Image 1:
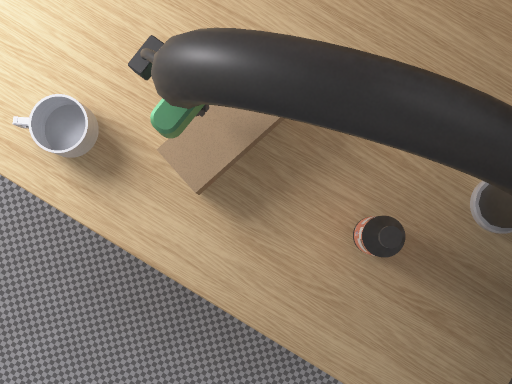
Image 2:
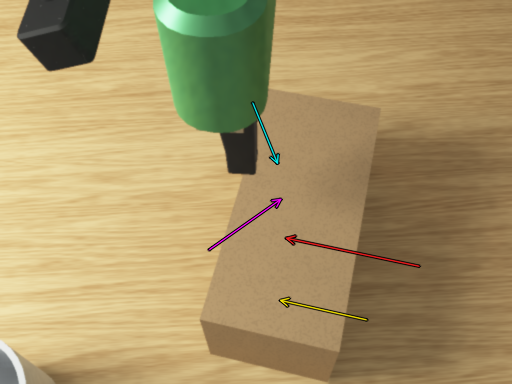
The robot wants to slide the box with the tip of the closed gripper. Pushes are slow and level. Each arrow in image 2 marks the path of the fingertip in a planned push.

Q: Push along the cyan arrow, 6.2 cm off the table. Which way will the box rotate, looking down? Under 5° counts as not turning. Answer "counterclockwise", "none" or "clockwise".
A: clockwise
